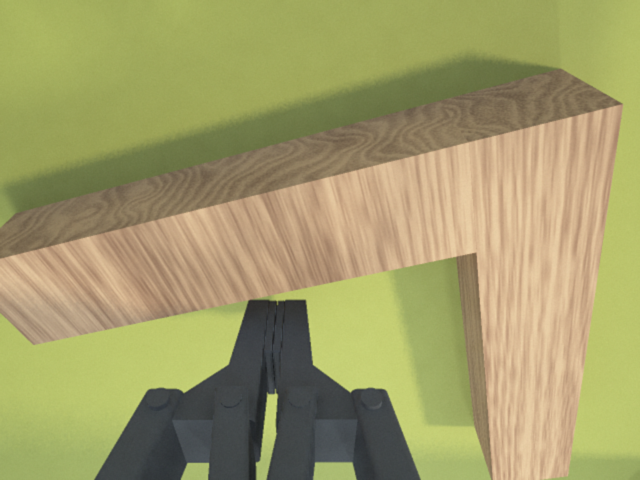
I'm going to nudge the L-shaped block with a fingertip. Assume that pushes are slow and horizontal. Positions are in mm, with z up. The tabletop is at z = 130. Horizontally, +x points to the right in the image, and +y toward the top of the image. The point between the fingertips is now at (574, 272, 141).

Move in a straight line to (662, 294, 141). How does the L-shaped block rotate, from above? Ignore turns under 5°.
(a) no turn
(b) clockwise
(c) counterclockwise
a
